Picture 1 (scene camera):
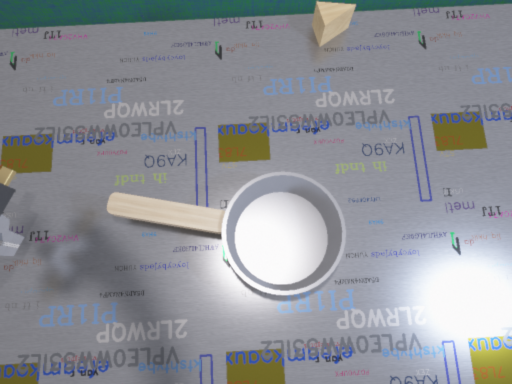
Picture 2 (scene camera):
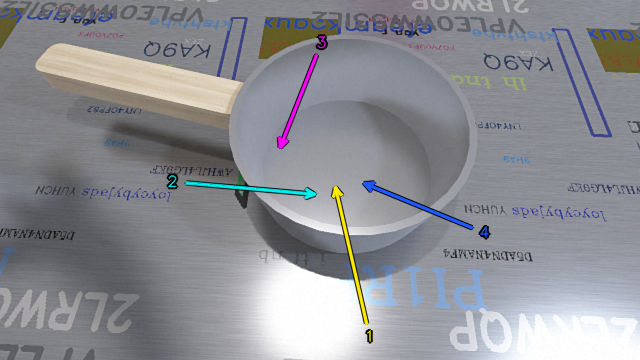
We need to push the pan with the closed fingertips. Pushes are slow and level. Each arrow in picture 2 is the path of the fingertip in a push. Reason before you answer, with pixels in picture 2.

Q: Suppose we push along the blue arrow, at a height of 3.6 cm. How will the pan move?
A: Center of mass: (331, 147)
Path: (471, 227) to (364, 183)
Looking along the push, its line passes 2.3 cm left of the center of mass.
Pushing on the left turns it clockwise.
Answer: It slides, and turns clockwise by about 10° (seen from above).
